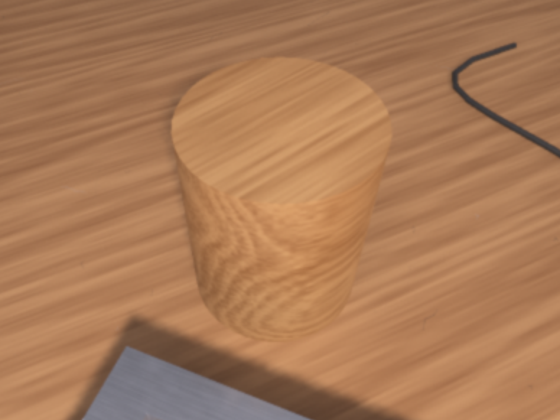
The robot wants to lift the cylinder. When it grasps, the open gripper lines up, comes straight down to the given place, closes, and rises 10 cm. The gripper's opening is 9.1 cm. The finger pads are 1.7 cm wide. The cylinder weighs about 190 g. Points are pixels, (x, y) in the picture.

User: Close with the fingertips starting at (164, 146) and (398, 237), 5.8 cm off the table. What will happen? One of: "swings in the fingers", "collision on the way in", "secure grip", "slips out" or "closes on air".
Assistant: secure grip
